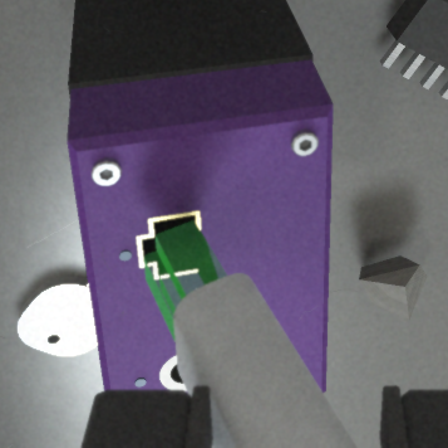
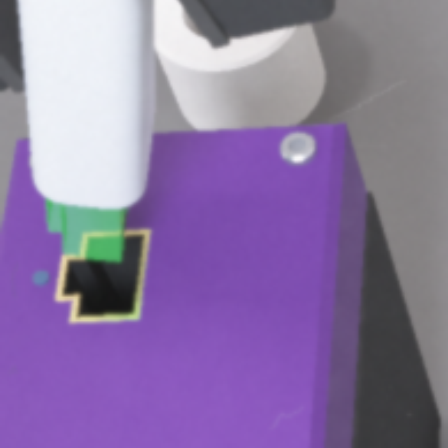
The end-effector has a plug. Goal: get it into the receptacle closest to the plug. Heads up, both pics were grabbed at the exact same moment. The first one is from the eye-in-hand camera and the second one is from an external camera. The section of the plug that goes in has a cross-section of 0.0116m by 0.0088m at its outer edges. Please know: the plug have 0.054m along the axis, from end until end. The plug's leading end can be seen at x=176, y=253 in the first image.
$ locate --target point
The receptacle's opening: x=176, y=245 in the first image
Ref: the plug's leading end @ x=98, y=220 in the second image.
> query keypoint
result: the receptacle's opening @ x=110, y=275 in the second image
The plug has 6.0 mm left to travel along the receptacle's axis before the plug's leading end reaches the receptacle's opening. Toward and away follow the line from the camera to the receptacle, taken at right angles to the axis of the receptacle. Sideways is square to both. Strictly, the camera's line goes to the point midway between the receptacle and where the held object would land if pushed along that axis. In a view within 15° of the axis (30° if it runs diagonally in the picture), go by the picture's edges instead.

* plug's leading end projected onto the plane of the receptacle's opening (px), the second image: x=112, y=248

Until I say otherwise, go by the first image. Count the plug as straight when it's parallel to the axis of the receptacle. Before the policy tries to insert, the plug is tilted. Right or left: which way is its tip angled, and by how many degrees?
Left, 16 degrees

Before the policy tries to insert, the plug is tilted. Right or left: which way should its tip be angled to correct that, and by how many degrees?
Right, 16 degrees

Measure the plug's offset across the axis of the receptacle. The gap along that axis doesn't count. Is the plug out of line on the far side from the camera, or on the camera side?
On the camera side, 4.1 mm.
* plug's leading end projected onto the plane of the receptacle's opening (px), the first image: x=173, y=227
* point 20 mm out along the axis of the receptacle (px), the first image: x=188, y=345
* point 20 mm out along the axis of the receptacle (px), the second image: x=58, y=177
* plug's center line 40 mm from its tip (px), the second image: x=89, y=4
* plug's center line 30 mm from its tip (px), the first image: x=260, y=410

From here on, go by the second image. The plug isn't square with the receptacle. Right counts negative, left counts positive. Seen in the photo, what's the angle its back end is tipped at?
-14°
